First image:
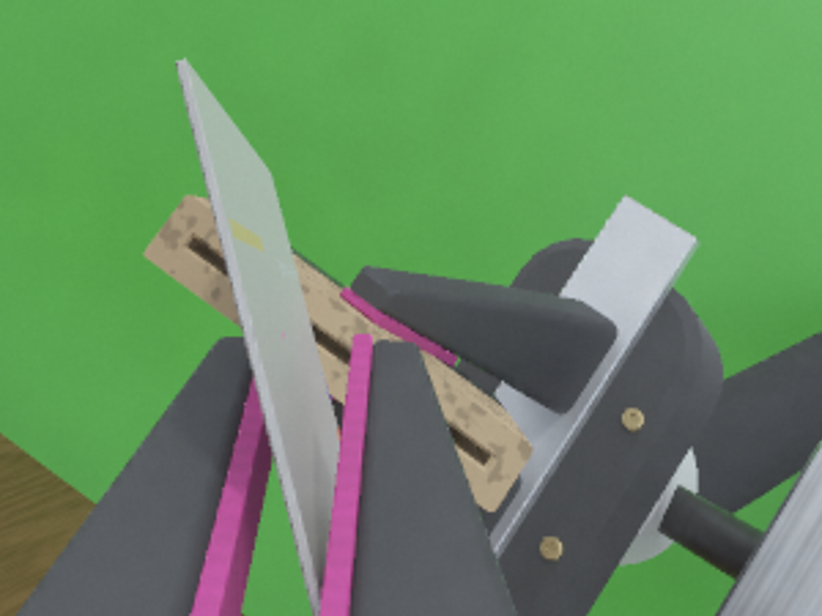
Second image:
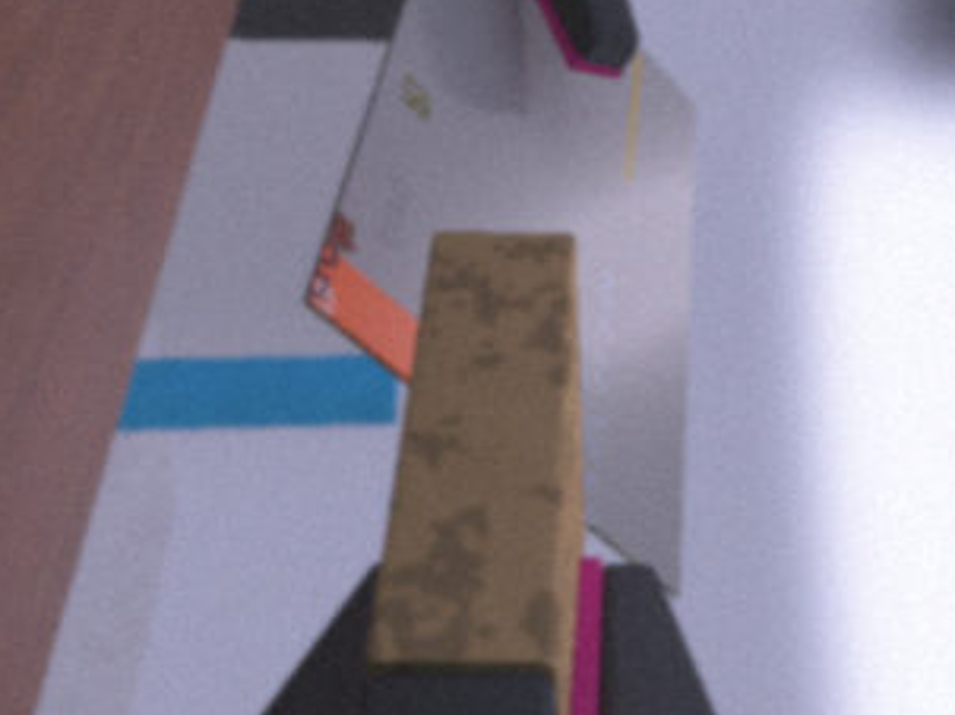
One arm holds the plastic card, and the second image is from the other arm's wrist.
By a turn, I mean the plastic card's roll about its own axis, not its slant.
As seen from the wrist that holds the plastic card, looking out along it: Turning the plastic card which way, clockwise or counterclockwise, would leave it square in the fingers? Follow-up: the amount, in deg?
Clockwise, 18 degrees

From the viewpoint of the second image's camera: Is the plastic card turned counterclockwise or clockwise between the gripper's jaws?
Clockwise

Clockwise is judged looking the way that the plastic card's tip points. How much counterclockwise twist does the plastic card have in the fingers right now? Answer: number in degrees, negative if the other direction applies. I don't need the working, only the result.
18

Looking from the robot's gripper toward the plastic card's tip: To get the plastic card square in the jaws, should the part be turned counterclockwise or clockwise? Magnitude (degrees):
Clockwise, 18 degrees
